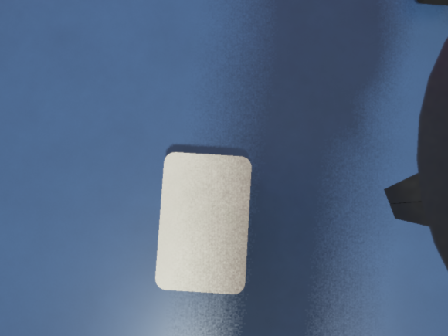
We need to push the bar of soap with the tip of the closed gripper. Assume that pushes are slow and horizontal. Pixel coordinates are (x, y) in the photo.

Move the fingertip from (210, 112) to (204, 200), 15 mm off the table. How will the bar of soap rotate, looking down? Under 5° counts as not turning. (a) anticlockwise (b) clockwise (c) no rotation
c
